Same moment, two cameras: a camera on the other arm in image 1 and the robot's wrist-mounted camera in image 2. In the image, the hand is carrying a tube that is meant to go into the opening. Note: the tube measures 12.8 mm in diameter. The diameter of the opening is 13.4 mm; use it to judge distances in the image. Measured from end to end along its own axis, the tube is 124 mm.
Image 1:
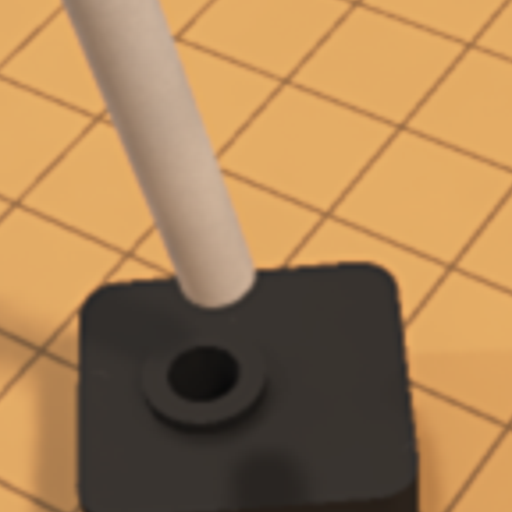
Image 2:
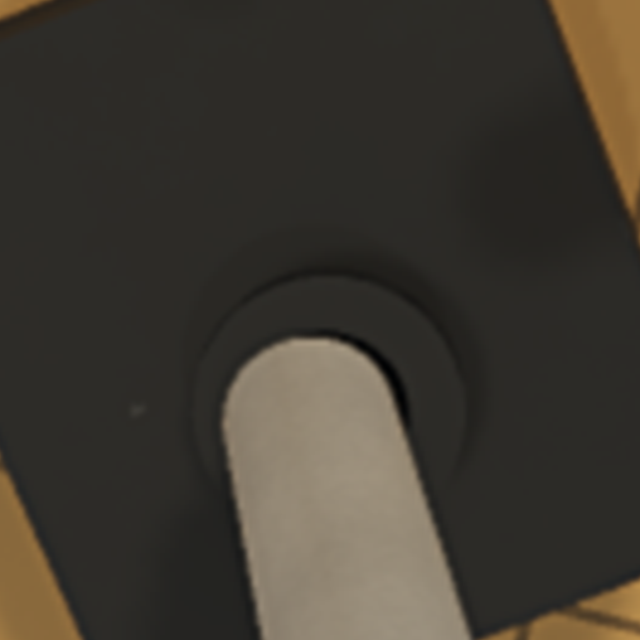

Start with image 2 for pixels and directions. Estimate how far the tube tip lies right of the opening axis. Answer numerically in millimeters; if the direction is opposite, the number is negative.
-0.2
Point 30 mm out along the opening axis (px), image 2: [312, 499]
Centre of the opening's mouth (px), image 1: [203, 373]
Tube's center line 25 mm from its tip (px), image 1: [181, 183]
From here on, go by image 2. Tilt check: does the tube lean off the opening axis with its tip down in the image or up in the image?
Up
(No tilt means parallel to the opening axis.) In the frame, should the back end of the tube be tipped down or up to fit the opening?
up
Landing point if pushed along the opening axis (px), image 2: [325, 346]
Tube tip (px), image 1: [217, 275]
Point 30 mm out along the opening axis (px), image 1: [185, 263]
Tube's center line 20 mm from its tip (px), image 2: [332, 510]
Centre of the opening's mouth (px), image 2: [328, 413]
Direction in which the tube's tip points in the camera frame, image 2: [-0.12, -0.45, 0.89]
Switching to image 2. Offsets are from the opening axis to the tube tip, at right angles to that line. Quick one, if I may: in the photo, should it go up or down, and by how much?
Down, 5.5 mm
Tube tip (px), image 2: [309, 421]
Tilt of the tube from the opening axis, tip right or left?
Left
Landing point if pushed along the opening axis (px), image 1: [232, 379]
